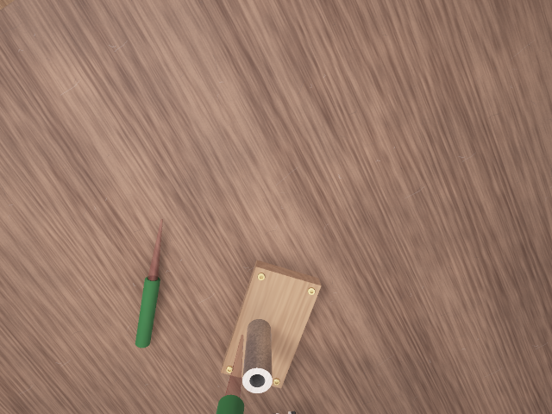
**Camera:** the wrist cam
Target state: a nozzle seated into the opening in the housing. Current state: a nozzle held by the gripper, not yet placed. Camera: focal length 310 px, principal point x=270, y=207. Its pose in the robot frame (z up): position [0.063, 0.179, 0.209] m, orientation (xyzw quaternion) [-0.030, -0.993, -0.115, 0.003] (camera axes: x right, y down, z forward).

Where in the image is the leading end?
x=242, y=335
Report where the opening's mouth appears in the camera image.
x=257, y=380
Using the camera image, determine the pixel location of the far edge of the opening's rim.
x=256, y=387
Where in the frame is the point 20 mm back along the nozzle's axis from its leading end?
x=238, y=361
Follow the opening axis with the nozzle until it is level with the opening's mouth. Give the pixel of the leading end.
x=242, y=334
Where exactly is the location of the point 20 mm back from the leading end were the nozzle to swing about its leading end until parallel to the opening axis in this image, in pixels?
x=239, y=361
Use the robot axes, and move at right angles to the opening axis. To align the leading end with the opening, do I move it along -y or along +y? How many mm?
30.7 mm +y
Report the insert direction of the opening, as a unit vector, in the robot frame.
[0.00, 0.00, -1.00]
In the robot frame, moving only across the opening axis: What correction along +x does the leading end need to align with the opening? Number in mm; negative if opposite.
-5.9
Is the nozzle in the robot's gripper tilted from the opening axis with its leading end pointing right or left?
Right
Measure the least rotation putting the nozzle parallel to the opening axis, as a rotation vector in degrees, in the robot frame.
[-1, -1, 0]
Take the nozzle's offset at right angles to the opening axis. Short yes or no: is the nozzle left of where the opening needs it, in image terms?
Yes
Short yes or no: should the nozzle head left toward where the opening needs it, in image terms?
No
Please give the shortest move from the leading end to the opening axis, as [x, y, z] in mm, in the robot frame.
[-5.9, 30.7, 0.0]
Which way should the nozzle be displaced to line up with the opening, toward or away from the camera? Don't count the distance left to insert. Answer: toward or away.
away
